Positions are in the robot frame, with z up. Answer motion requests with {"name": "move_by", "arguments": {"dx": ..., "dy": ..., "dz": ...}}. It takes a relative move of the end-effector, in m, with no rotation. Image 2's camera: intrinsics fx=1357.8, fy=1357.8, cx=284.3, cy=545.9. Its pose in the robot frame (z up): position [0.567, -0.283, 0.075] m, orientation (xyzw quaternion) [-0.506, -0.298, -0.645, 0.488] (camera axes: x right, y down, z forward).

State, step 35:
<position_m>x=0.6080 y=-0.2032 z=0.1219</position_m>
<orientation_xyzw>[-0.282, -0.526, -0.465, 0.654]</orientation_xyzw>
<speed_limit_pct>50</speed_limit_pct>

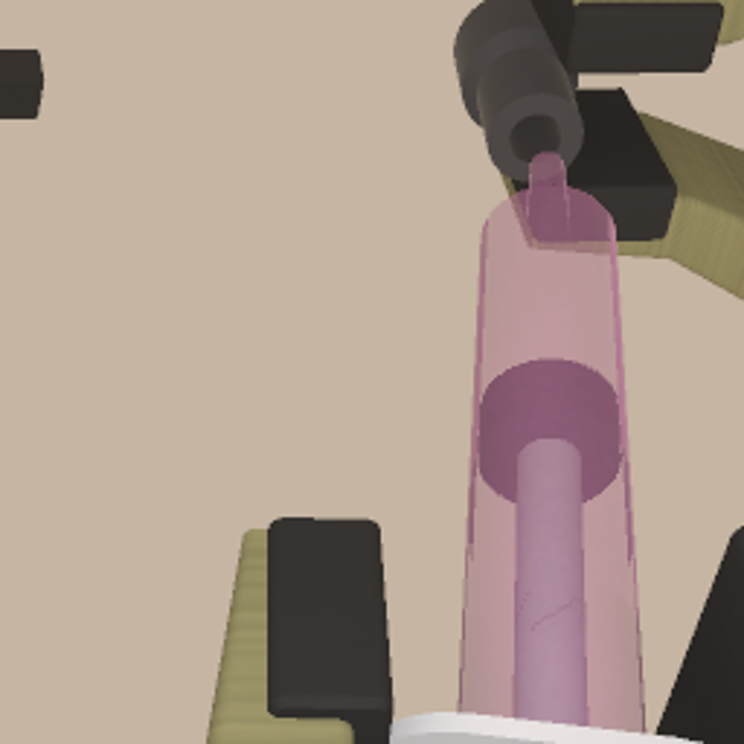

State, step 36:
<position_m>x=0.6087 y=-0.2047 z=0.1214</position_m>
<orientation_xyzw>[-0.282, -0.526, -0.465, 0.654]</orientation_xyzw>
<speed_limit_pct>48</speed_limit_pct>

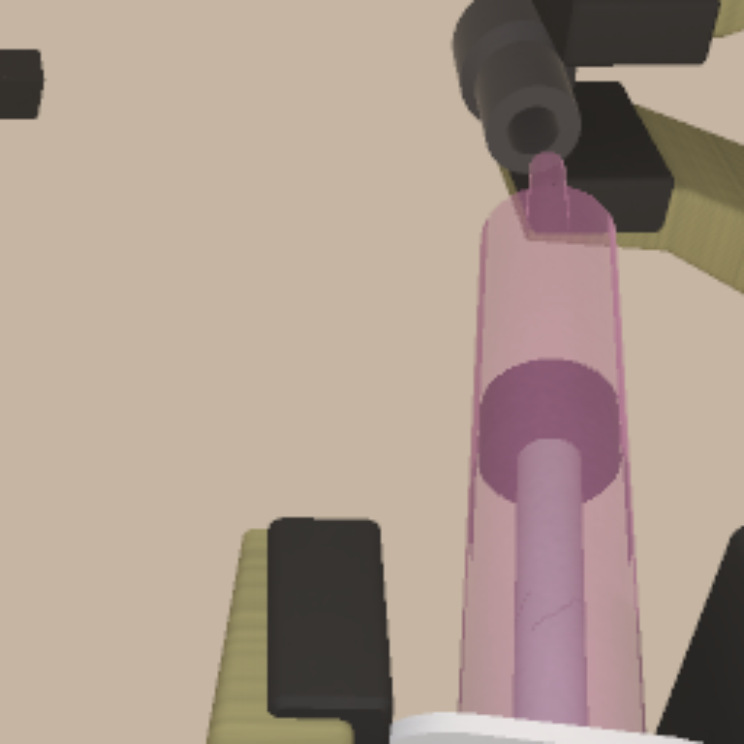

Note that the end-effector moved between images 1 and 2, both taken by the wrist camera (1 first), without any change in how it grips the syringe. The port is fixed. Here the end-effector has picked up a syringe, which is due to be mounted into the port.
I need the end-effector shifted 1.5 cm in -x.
{"name": "move_by", "arguments": {"dx": -0.0150, "dy": 0.0000, "dz": 0.0000}}
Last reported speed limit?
48%
